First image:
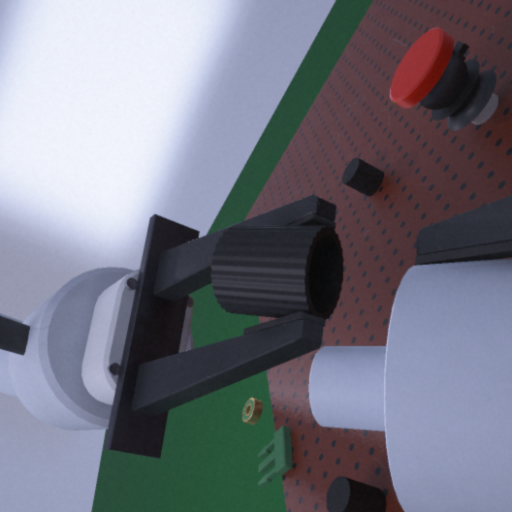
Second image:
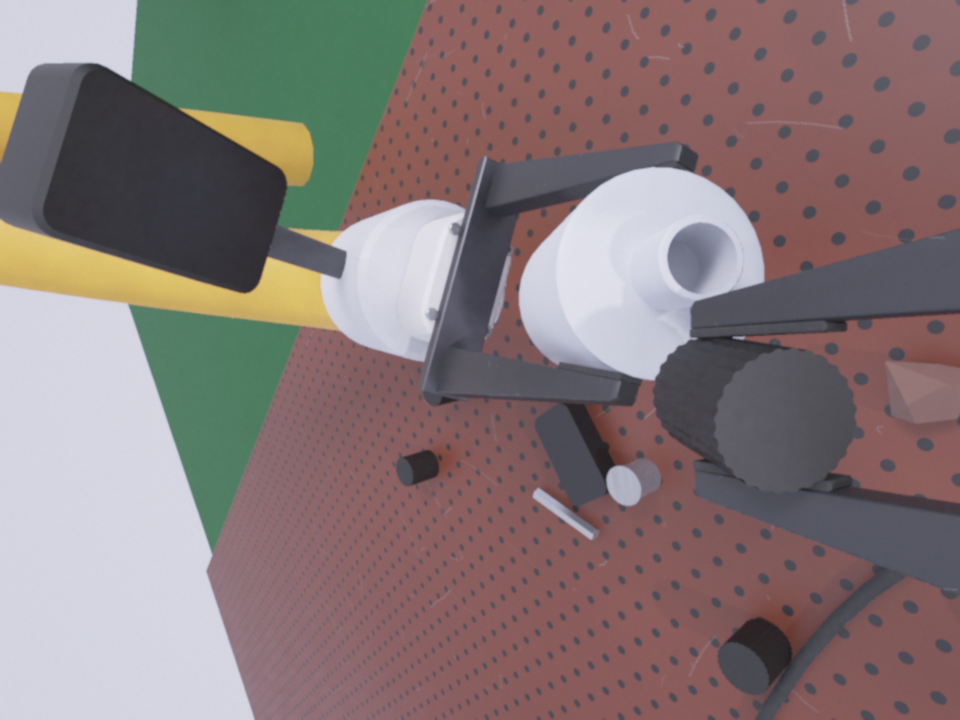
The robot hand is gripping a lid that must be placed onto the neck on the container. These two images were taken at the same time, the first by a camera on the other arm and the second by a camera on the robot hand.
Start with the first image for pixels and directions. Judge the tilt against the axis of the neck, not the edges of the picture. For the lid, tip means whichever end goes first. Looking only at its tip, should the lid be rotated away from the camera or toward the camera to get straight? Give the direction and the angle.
Away from the camera, 2°

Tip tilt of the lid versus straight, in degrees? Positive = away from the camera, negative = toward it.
-2°

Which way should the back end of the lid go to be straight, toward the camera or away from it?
Toward the camera, by 2°.

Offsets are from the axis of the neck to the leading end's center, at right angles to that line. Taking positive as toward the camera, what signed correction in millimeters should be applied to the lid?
+8.0 mm

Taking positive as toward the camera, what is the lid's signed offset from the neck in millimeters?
-8.0 mm

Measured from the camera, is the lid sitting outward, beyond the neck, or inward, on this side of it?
Outward

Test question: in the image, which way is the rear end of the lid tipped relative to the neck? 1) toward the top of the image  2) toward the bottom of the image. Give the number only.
1

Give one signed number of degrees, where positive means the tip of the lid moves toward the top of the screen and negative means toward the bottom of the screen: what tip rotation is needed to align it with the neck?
7

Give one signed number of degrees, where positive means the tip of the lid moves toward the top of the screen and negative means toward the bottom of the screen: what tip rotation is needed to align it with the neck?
7

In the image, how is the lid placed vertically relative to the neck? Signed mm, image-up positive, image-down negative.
+25.9 mm

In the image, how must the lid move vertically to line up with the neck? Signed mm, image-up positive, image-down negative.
-25.9 mm
